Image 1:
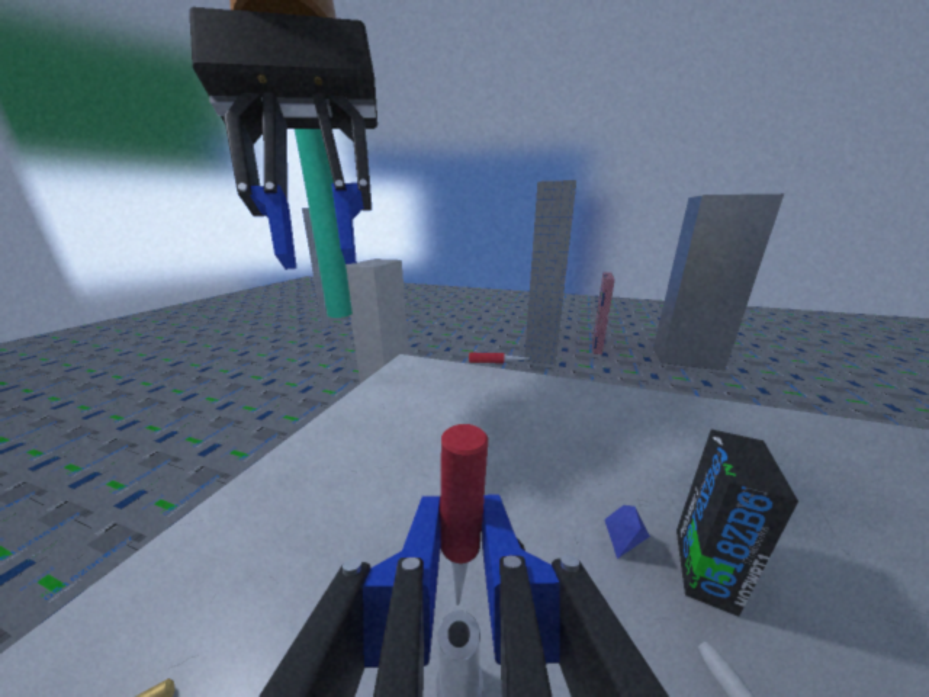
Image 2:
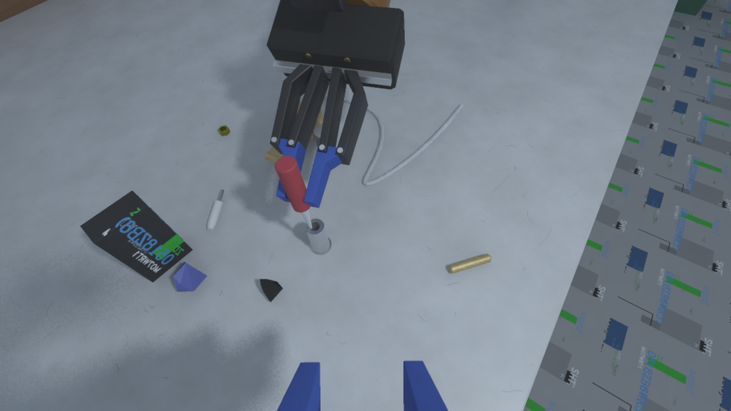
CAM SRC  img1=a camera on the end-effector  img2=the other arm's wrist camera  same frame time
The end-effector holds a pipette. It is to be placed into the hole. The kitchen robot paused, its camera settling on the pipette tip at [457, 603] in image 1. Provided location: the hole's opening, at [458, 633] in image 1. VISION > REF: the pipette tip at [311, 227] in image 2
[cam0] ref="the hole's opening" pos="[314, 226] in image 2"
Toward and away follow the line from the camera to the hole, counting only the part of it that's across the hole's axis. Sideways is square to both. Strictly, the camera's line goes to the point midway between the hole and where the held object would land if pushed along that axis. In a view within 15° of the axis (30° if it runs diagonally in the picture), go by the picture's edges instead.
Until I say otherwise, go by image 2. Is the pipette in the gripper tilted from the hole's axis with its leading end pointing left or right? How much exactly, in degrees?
Right, 1 degree

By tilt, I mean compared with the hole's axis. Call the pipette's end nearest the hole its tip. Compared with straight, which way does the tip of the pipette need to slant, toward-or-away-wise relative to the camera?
Away from the camera

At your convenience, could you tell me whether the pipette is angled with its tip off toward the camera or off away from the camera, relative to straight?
Toward

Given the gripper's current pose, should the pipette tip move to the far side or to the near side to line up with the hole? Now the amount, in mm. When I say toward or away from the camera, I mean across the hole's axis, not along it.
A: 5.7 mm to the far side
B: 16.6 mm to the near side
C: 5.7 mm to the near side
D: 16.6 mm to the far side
A

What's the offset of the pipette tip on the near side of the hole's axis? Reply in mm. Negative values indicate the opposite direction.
5.7
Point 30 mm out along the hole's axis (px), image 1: [458, 588]
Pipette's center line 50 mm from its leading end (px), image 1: [461, 521]
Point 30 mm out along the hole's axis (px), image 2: [309, 209]
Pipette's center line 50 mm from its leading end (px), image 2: [298, 196]
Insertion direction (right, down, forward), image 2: [0.04, 0.55, 0.83]
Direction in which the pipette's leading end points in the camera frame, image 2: [0.08, 0.57, 0.82]
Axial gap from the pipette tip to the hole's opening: 9.2 mm
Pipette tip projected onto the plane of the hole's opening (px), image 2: [312, 232]
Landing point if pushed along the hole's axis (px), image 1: [458, 615]
